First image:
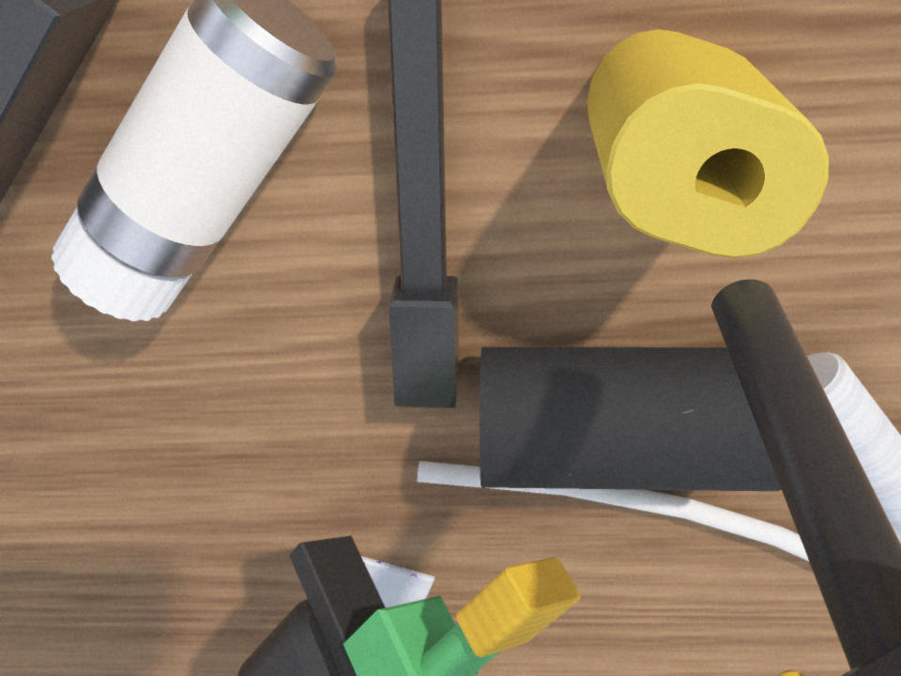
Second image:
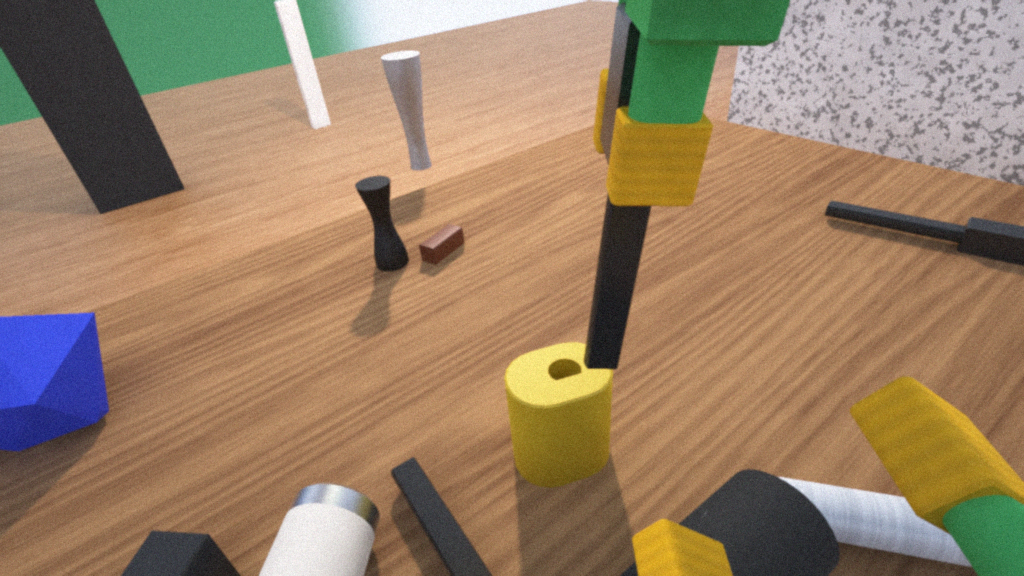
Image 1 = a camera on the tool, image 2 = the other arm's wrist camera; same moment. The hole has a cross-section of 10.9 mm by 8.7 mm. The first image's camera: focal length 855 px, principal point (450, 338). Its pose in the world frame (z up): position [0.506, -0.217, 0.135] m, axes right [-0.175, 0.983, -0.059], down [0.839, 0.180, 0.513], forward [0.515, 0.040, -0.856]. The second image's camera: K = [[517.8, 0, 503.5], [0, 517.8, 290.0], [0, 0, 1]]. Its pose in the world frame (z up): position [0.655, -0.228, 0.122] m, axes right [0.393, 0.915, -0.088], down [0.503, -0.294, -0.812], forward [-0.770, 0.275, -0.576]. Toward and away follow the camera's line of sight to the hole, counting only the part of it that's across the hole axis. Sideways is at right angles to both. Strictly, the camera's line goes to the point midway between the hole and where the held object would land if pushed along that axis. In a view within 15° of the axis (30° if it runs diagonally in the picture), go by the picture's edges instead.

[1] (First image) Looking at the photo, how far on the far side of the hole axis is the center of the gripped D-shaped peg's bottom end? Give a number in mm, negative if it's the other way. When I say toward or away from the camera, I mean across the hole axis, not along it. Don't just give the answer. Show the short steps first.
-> The first image: tip at (743, 306), hole at (729, 181)
The second image: tip at (601, 361), hole at (564, 370)
Let g be the gap along the axis, d the offset away from the first image's camera, and s the offset to the right in the first image
s ≈ -7.1 mm
In the first image it looks 17.6 mm out along the axis: 0.42 g + 0.91 d + 0.05 s = 17.6
In the second image it looks 2.3 mm out along the axis: 0.72 g - 0.22 d + 0.66 s = 2.3
Solving: g = 13.8 mm, d = 13.4 mm
Answer: +13.4

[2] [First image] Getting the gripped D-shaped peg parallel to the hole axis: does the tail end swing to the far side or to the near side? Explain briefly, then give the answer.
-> If it were straight, the gripped D-shaped peg would be seen about 32° from end-on
It's seen about 39° from end-on
Its tail end leans 39 - 32 = 7° to the far side, so its tip points to the near side
Answer: near side

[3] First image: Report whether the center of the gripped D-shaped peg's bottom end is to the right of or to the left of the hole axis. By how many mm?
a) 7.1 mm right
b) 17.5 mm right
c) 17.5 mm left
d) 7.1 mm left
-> d

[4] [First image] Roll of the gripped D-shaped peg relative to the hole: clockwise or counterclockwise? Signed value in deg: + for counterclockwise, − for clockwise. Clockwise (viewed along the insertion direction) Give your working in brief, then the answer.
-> Across its tip, its midline runs from (725, 323) to (762, 289)
Matched to the hole, that would run from (731, 326) to (755, 286)
So it's rolled about 18° clockwise
Answer: -18
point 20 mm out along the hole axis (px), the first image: (761, 232)
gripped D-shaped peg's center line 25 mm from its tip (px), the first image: (791, 415)
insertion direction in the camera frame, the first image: [0.06, -0.51, 0.86]
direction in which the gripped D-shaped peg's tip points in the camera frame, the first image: [0.02, -0.60, 0.80]
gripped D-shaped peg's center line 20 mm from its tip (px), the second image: (610, 309)
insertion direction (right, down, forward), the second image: [0.09, 0.81, 0.58]
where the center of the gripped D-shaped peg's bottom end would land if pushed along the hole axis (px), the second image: (600, 395)
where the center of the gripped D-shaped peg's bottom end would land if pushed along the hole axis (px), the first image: (724, 266)
